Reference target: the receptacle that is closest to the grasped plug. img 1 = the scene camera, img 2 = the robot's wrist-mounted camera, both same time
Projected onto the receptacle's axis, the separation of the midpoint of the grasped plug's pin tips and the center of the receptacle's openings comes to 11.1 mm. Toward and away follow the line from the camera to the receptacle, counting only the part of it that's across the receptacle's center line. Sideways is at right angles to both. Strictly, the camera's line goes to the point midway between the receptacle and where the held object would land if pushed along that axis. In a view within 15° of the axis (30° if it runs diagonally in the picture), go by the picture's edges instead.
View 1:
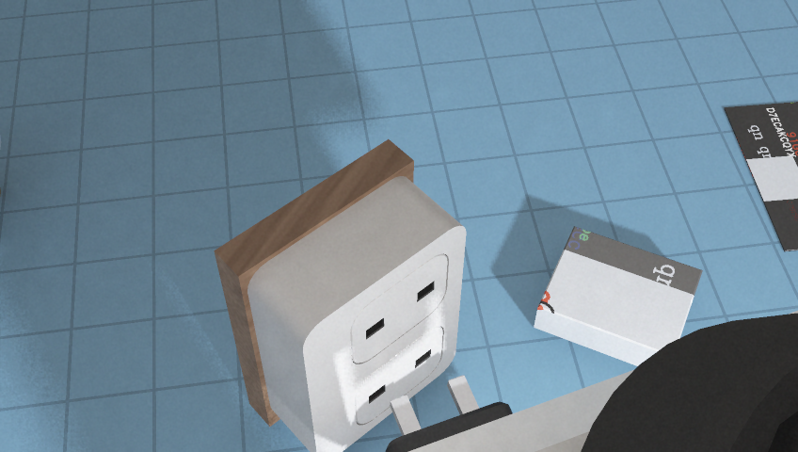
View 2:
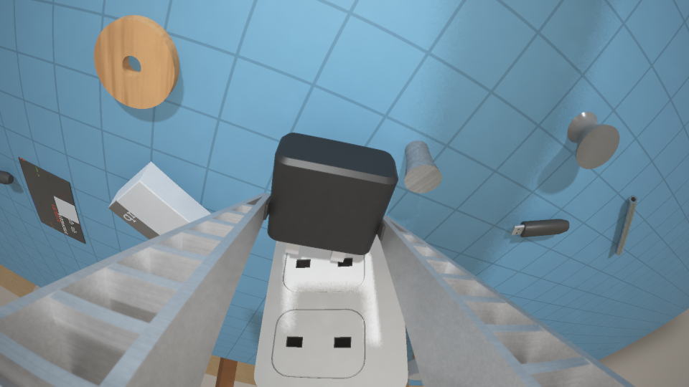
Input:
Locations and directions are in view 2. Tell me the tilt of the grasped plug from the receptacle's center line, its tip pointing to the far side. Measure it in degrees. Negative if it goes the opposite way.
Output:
-1
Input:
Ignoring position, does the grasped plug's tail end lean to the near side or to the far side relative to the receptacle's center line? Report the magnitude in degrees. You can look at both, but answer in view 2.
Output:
Far side, 1 degree
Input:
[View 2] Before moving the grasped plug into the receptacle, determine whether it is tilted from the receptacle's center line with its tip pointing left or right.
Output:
Left
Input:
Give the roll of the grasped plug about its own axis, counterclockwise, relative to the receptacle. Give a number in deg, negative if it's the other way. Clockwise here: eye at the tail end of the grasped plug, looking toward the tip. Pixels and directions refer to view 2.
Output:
0
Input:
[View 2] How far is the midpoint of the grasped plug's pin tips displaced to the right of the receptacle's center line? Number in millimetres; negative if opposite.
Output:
-3
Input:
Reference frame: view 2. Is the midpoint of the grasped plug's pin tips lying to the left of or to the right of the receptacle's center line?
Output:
Left
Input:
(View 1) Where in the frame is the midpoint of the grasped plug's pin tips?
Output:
x=426, y=389
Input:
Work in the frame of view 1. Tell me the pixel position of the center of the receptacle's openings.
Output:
x=400, y=376
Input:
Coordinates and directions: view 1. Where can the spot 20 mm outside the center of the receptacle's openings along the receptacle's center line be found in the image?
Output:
x=438, y=413
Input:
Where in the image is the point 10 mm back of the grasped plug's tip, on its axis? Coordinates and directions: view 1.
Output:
x=437, y=414
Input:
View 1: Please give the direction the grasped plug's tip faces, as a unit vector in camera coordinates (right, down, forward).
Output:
[-0.37, -0.81, 0.46]
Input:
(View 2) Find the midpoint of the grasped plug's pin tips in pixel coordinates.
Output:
x=314, y=255
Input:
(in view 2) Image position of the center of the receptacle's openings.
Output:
x=323, y=262
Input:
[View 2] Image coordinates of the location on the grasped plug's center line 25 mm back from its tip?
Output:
x=323, y=218
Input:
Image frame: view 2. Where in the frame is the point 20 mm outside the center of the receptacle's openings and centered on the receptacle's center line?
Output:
x=316, y=240
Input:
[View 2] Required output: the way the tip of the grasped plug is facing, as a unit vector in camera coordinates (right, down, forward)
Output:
[-0.22, 0.77, 0.60]
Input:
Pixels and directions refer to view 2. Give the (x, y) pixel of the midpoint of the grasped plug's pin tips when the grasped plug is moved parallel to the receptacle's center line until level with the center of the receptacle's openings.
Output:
x=318, y=266
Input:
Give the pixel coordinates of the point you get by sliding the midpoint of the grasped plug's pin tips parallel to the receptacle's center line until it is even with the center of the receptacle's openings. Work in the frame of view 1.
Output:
x=405, y=368
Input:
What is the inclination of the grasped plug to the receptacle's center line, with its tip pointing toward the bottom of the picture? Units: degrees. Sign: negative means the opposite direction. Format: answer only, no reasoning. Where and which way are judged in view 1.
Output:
-21
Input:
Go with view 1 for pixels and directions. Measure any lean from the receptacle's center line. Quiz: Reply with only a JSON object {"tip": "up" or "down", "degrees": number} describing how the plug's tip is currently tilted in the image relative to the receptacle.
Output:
{"tip": "up", "degrees": 21}
